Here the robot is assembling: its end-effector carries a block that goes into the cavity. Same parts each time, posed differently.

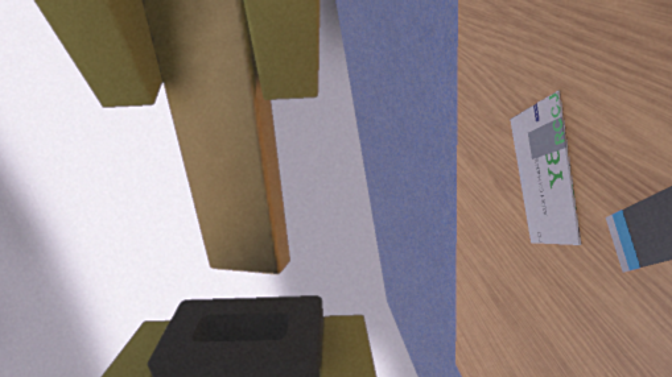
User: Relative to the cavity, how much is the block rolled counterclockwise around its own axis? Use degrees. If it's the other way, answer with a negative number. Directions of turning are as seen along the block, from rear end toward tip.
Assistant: -14
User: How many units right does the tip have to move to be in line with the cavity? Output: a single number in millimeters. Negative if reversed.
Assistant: -4.7
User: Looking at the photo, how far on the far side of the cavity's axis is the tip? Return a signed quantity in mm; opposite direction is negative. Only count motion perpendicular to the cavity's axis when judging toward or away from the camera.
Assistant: 16.5

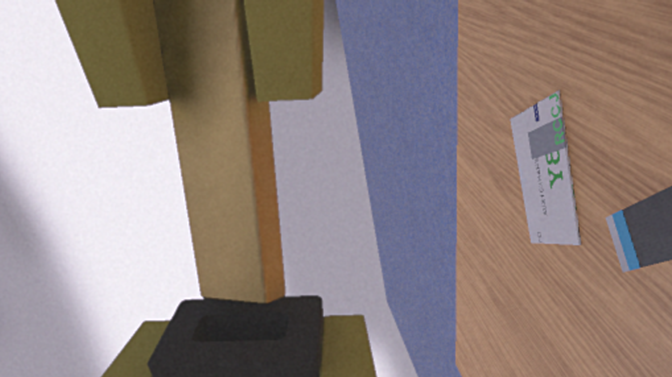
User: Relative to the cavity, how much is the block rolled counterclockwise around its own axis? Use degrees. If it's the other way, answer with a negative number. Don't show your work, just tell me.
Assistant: -24
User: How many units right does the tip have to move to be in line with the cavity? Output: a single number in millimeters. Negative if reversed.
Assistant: -1.7
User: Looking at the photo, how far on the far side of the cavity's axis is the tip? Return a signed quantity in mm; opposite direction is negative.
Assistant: 5.6

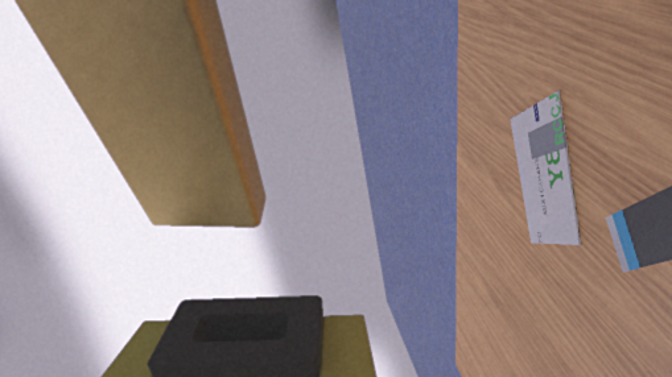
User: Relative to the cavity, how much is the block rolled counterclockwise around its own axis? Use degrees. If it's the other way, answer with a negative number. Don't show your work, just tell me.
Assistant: -4
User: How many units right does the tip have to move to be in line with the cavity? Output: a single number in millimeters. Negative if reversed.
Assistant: 0.5
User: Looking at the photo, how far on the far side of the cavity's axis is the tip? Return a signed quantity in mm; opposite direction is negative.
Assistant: -2.2

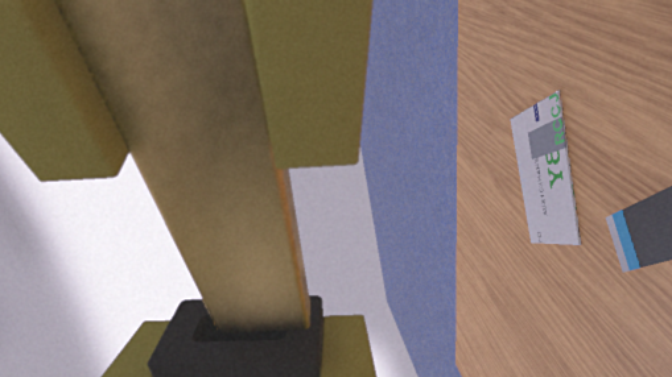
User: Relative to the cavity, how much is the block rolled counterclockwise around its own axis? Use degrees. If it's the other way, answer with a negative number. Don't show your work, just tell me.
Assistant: 1
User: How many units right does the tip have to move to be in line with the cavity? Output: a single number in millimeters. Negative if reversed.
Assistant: -4.9
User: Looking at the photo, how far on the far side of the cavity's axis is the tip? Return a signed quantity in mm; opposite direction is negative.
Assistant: -3.3

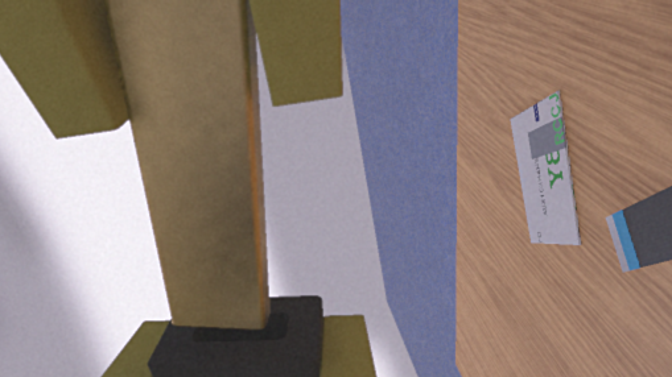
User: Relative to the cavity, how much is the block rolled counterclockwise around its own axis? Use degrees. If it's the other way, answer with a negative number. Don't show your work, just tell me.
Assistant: 0
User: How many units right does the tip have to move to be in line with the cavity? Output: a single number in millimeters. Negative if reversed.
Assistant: 3.1
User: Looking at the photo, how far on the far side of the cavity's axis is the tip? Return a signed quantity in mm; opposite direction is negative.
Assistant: -1.1

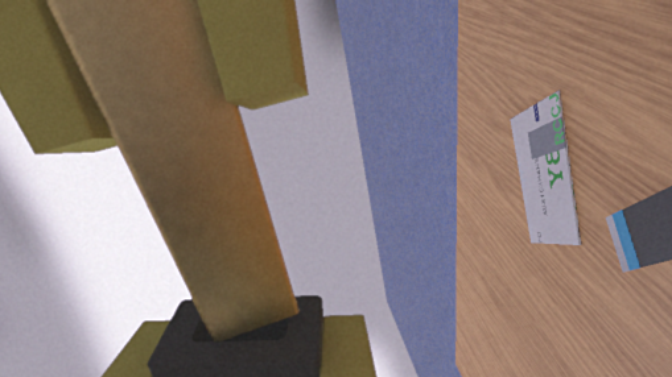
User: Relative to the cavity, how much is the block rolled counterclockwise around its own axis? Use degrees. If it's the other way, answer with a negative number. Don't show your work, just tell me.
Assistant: 20
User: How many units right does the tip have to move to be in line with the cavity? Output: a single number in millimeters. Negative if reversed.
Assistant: -2.9
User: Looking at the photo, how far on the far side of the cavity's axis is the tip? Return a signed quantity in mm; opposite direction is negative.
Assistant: -1.0

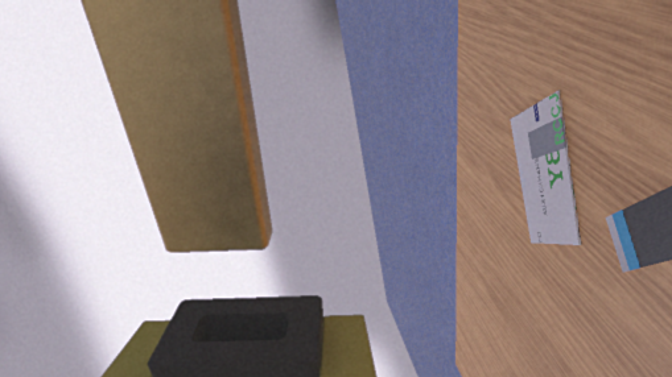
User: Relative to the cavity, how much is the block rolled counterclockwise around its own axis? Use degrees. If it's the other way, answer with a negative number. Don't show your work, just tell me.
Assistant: 0
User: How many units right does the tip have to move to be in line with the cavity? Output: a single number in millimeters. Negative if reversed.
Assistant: 0.0
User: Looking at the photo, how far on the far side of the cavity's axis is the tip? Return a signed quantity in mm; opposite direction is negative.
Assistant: 0.0

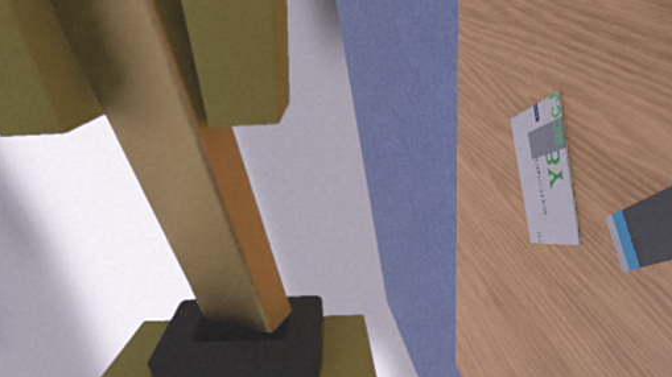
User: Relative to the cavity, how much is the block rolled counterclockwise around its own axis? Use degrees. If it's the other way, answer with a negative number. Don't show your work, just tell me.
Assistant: -27
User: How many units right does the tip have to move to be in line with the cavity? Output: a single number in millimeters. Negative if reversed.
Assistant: -1.7
